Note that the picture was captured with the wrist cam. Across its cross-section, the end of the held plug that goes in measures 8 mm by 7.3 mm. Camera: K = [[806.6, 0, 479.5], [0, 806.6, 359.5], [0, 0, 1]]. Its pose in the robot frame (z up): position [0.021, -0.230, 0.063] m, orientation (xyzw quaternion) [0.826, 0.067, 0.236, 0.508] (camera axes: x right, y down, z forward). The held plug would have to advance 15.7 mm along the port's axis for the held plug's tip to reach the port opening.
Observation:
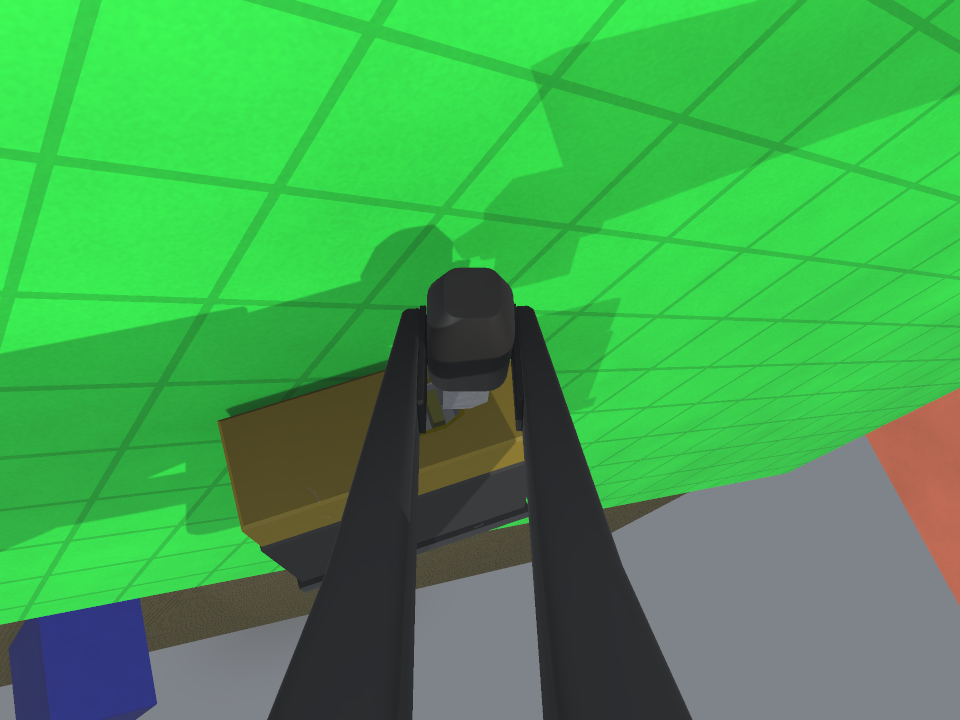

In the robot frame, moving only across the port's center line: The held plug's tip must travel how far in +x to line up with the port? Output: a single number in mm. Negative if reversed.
-4.3
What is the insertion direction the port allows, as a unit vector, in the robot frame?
[0.36, -0.93, 0.00]
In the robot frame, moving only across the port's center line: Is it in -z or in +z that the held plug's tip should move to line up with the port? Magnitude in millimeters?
-z, 4.4 mm
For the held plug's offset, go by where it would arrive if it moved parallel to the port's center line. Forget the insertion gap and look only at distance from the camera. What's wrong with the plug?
Too close to the camera.
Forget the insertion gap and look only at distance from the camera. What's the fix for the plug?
Move it away from the camera.
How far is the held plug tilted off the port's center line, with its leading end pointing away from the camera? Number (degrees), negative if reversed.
-1
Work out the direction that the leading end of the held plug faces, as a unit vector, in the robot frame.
[0.32, -0.95, 0.00]
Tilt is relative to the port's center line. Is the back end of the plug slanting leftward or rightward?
It slants rightward.
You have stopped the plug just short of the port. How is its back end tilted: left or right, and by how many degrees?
Right, 2°
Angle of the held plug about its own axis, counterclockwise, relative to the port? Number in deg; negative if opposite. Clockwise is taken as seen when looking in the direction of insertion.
-17
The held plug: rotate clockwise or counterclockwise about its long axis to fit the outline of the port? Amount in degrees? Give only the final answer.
counterclockwise, 17 deg
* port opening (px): [434, 404]
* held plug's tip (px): [464, 386]
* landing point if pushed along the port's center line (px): [465, 418]
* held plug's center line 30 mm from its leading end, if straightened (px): [463, 303]
